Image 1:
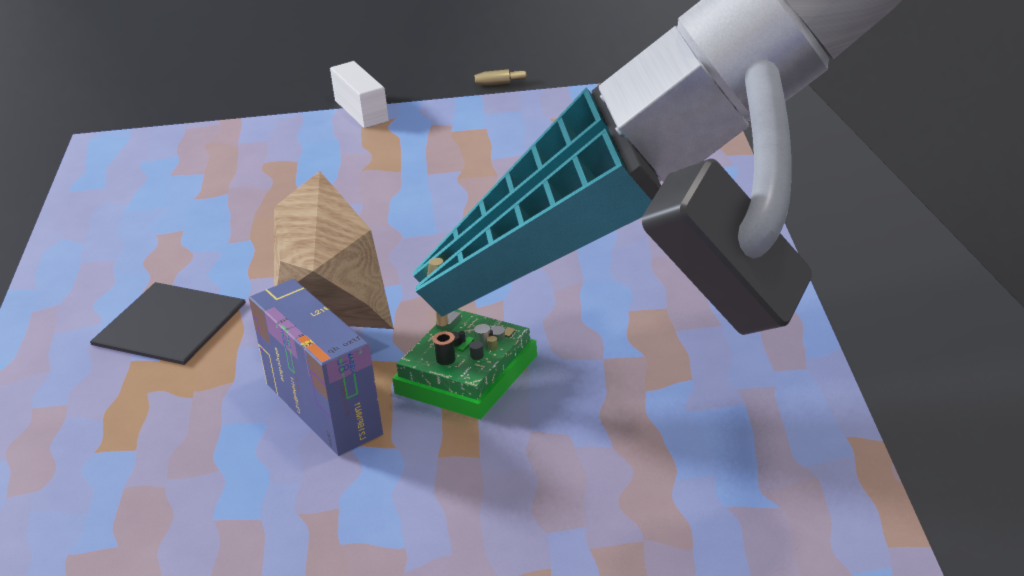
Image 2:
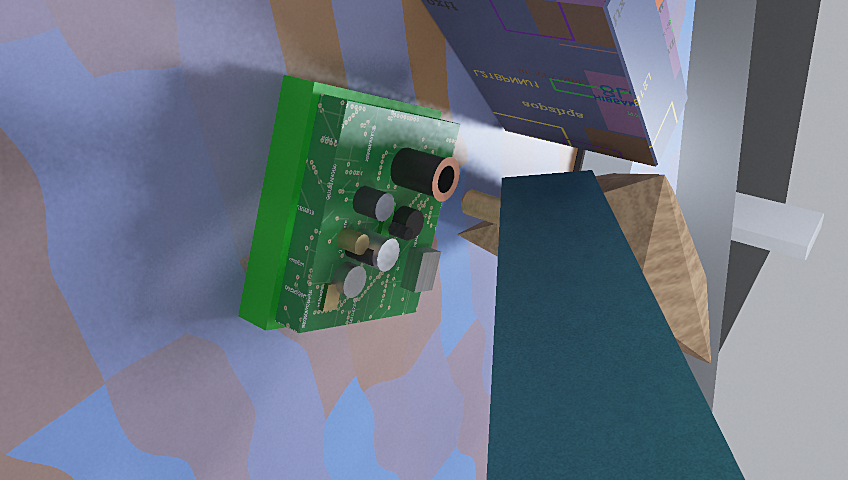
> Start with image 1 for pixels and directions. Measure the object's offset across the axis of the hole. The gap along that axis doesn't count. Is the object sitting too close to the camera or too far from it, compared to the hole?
Too far
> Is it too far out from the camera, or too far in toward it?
Too far out from the camera, 3.9 mm.
